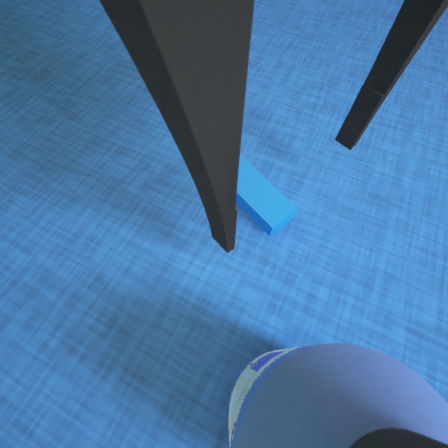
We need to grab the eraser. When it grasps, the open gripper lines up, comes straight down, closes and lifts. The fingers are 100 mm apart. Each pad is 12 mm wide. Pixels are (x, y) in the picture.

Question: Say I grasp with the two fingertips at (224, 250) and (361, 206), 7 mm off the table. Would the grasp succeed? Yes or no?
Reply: No
